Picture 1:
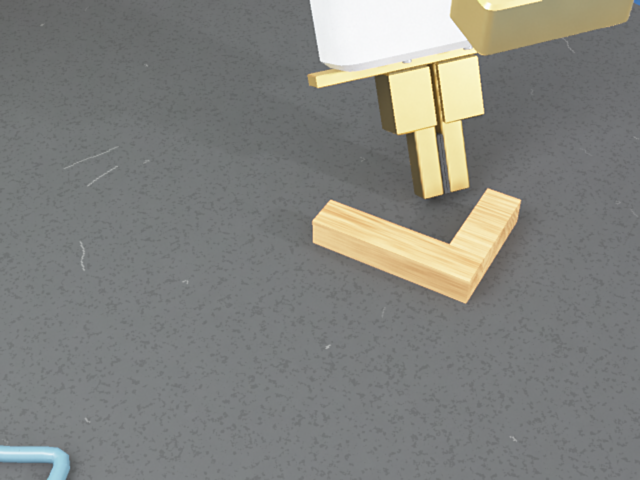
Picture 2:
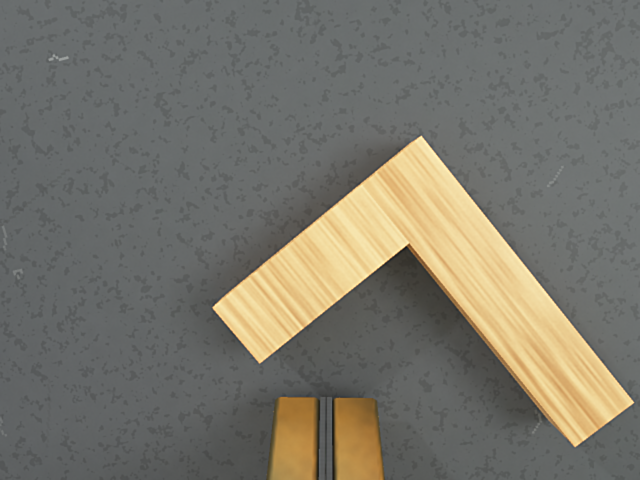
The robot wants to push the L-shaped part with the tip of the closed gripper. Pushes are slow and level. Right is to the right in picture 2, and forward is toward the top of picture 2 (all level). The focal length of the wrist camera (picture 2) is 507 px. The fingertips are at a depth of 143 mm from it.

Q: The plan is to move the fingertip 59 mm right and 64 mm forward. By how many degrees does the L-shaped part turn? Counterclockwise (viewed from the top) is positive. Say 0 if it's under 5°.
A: 43

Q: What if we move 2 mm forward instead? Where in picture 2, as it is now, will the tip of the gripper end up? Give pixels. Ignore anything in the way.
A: (325, 407)

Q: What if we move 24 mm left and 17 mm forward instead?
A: (238, 354)
